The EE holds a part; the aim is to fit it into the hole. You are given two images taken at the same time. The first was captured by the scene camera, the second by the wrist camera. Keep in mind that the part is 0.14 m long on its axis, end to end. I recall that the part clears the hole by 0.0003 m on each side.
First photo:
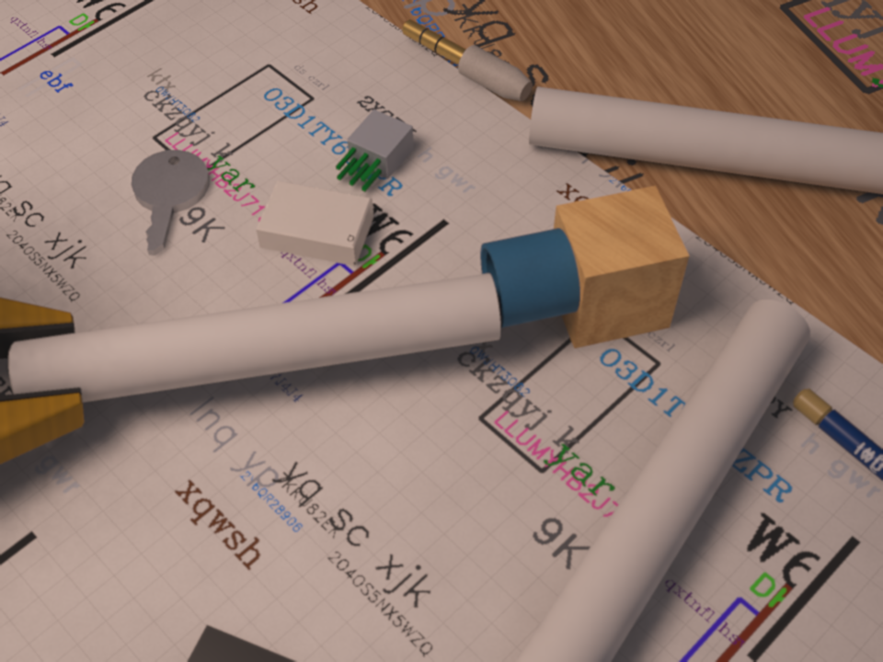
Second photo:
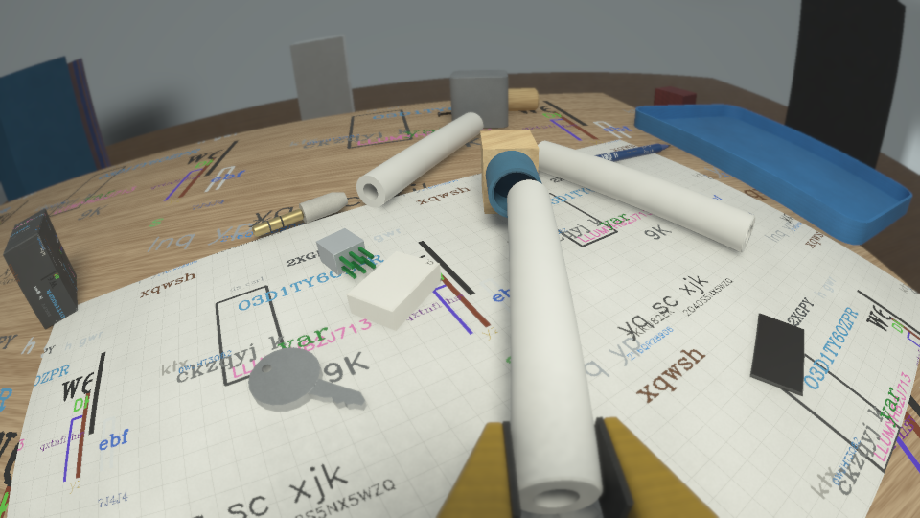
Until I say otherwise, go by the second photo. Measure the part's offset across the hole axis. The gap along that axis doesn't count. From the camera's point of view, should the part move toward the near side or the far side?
Toward the near side.

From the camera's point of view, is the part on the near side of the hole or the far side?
The far side.

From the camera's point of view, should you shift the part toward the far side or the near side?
The near side

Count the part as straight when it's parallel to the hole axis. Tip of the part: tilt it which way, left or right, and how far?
4° to the left

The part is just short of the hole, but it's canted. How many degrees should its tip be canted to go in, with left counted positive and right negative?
+4°

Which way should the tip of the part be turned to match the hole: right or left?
Left

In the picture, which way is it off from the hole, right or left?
right

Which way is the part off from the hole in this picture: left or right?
right
